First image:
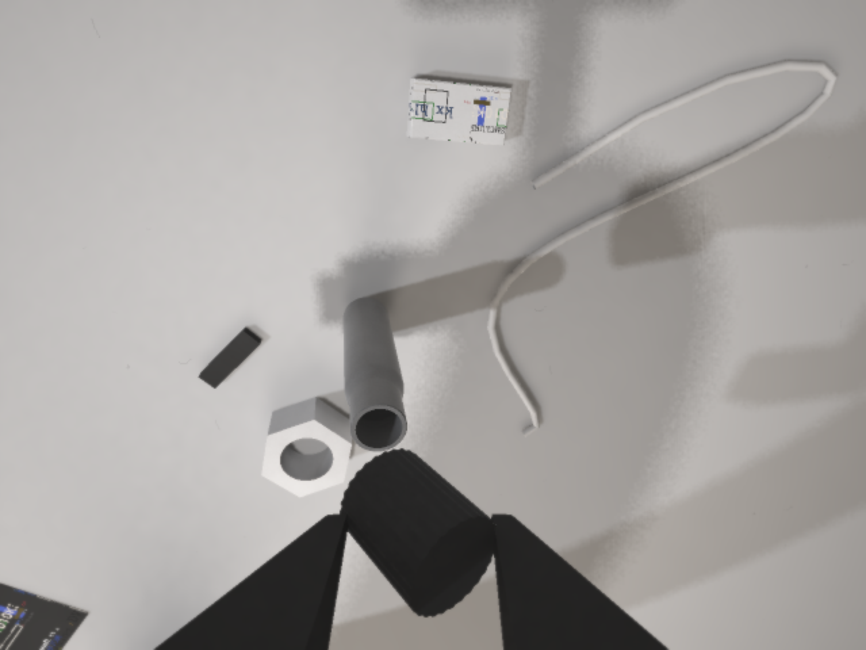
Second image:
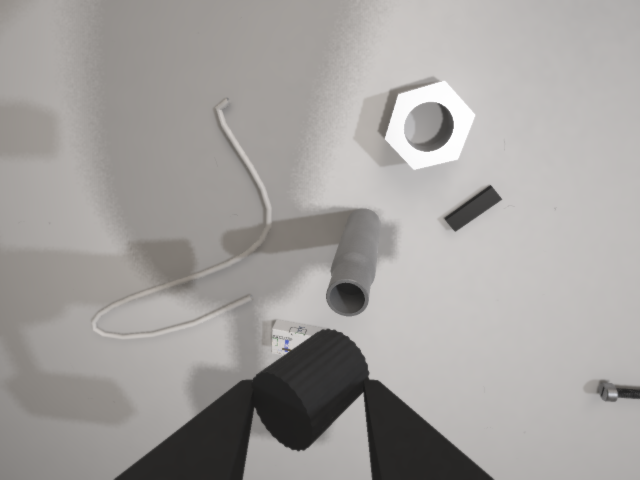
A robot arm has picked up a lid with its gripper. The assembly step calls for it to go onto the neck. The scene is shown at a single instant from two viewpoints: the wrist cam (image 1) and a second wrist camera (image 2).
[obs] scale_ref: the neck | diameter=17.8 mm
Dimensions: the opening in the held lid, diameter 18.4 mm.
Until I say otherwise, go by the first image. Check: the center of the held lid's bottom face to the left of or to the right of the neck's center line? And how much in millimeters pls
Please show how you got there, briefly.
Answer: Leading end at (383, 492), neck at (379, 428)
Gap along the axis ≈ 34.0 mm
Pushed straight on, it lands at (375, 416)
Its miss has a component of 2.8 px left
Scale that way ≈ 3.27 px/mm
Offset = 2.8 / 3.27 = 0.9 mm
So: 0.9 mm left
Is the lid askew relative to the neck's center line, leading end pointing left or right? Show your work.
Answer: Leading end at (383, 492)
20 mm back along its center line: (433, 543)
If it were straight, that would be at (390, 555)
The difference has a component of 44.5 px right
At about 4.62 px/mm, that's 44.5 / 4.62 = 9.6 mm
Its back end leans asin(9.6 / 20) = 29° that way, so its leading end points left
So: Left
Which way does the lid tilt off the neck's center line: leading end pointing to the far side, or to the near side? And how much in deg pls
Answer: 3° to the near side
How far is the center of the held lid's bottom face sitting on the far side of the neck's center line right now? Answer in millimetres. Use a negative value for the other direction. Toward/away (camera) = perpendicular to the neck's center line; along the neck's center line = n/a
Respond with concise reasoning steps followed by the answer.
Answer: The first image: leading end at (383, 492), neck at (379, 428)
The second image: leading end at (338, 362), neck at (347, 298)
Let g be the gap along the axis, d the offset away from the first image's camera, and s the offset to the right in the first image
s ≈ -0.8 mm
In the first image it looks 15.5 mm out along the axis: 0.56 g + 0.83 d = 15.5
In the second image it looks 21.3 mm out along the axis: 0.52 g - 0.84 d + 0.18 s = 21.3
Solving: g = 34.2 mm, d = -4.4 mm
So: -4.4
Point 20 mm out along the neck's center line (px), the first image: (384, 470)
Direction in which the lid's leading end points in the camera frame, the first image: [-0.62, -0.34, 0.71]
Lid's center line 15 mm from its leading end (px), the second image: (309, 386)
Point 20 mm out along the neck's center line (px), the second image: (340, 326)
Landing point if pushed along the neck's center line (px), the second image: (349, 308)
